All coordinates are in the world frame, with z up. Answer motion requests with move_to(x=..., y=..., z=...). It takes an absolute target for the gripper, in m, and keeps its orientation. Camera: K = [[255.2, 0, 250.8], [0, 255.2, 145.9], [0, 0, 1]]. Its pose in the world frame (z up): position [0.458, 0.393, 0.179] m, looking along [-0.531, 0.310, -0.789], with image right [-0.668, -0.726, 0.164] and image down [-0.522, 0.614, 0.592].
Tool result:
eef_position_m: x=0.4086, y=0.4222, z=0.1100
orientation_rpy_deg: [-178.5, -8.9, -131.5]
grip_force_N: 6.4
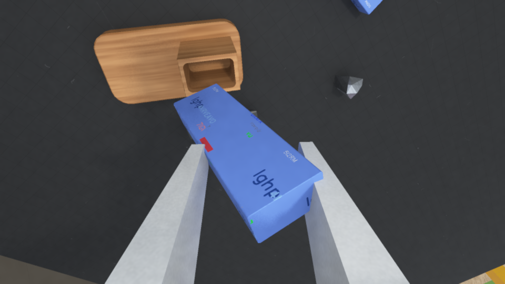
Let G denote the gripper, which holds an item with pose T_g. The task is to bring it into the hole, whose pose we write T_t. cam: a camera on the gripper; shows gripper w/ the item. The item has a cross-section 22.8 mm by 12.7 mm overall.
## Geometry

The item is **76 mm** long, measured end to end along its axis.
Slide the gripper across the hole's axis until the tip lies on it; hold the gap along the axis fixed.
move_to(x=0.4089, y=0.4136, z=0.1100)
